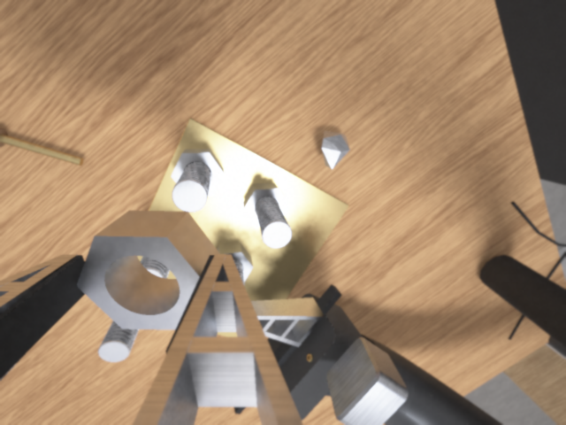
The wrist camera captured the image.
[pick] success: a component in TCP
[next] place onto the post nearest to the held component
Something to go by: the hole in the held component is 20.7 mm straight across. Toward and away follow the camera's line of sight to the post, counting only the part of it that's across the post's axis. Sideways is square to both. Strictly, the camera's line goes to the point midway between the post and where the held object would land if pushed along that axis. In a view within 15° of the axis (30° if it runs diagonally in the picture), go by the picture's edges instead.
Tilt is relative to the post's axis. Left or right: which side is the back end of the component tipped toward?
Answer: Left
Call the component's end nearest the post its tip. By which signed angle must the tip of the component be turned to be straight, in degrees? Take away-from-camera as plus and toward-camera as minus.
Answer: +5°
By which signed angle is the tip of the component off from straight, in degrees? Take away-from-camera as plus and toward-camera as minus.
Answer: -5°
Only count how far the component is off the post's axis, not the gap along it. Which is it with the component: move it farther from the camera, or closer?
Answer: Move it farther from the camera, 2 mm.
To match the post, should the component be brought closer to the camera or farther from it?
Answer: Farther
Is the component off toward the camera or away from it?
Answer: toward
